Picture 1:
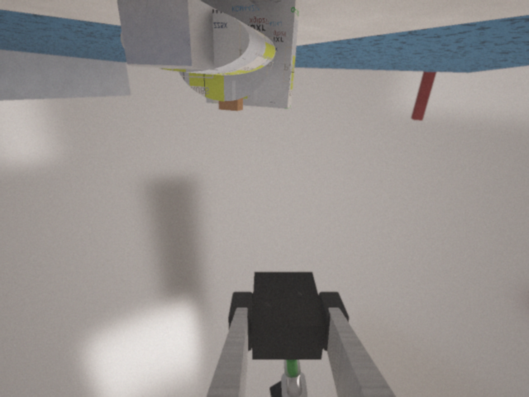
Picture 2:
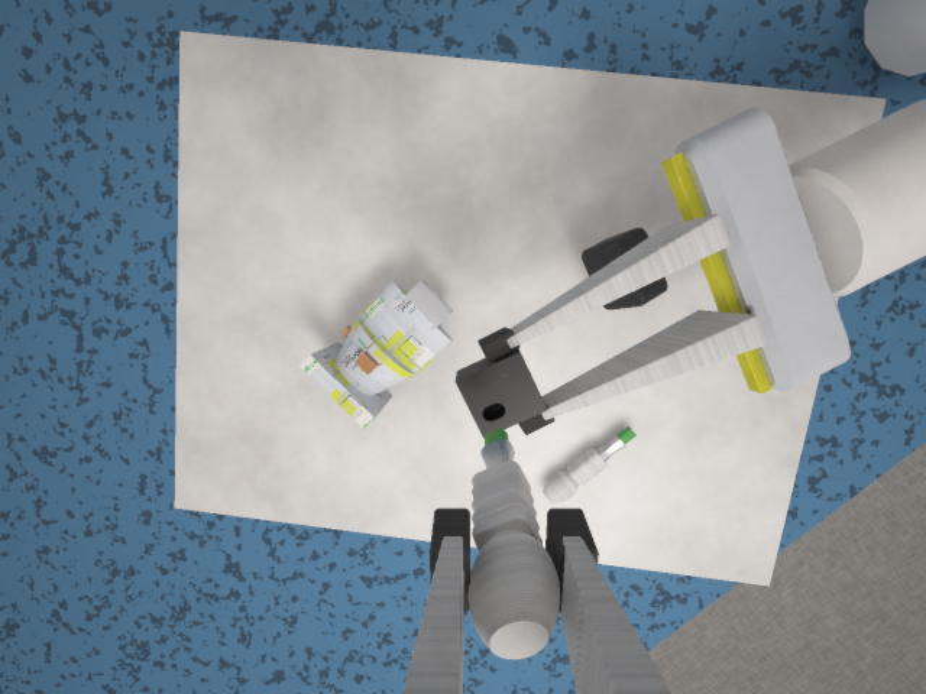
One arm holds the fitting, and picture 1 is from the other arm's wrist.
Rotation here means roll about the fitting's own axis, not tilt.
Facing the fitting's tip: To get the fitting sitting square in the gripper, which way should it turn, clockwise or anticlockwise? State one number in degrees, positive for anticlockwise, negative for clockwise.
25.5
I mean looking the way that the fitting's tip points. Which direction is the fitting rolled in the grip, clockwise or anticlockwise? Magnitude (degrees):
anticlockwise, 25.5°
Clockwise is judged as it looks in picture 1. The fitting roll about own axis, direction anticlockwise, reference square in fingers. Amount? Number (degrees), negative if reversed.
-25.5
